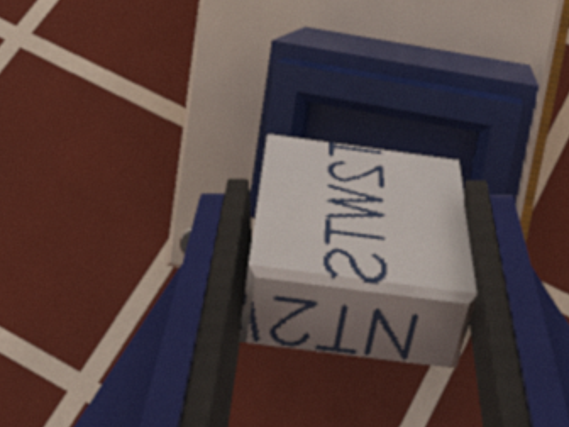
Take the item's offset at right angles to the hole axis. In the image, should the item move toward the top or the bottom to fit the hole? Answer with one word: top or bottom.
bottom

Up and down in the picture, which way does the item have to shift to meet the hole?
Down

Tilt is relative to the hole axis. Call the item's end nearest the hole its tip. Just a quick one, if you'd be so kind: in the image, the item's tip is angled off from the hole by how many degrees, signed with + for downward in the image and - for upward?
-22°

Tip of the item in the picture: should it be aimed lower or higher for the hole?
lower

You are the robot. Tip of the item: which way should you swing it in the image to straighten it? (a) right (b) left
a

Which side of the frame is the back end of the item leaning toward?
Right

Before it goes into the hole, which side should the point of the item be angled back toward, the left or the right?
It should be angled back toward the right.

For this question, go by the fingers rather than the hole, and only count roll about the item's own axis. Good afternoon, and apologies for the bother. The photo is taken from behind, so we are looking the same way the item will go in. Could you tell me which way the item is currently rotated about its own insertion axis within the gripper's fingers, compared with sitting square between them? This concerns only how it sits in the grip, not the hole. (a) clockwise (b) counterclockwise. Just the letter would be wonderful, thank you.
a

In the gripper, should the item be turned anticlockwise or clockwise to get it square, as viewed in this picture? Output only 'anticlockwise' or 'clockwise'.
anticlockwise

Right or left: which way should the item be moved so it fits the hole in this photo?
right

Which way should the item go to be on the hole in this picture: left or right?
right
